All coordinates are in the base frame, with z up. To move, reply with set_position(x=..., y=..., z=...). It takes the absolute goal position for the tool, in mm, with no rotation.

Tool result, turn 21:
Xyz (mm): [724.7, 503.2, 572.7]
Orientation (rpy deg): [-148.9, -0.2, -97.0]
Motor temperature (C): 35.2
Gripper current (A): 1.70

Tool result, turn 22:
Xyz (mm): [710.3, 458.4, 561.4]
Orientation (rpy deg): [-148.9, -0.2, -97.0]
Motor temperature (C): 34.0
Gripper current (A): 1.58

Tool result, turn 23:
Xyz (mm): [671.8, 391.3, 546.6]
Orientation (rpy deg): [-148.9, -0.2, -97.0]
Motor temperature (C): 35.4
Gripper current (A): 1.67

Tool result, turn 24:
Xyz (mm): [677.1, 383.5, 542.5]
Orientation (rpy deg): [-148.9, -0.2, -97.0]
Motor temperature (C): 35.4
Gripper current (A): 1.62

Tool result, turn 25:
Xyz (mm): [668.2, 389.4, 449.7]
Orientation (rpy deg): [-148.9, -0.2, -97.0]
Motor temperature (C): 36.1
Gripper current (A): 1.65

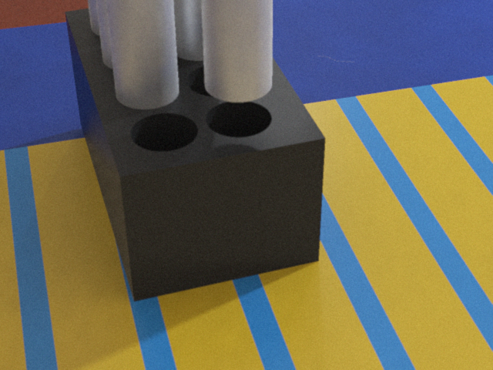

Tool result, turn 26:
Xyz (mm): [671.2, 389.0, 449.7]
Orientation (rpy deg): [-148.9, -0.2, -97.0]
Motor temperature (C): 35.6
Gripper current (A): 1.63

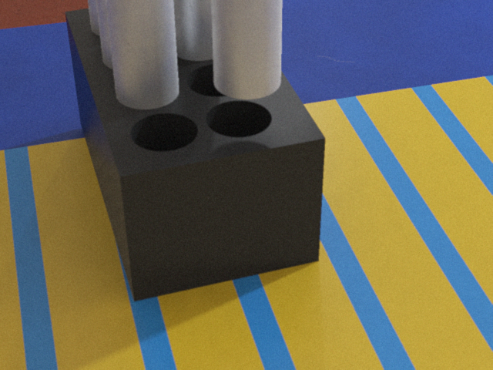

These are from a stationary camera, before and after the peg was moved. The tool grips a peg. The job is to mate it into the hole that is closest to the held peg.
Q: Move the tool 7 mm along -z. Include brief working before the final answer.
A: Now at [671.2, 389.0, 449.7]
Move by [0.0, 0.0, -7.0]
x: 671.2 + 0.0 = 671.2
y: 389.0 + 0.0 = 389.0
z: 449.7 - 7.0 = 442.7
Final answer: set_position(x=671.2, y=389.0, z=442.7)
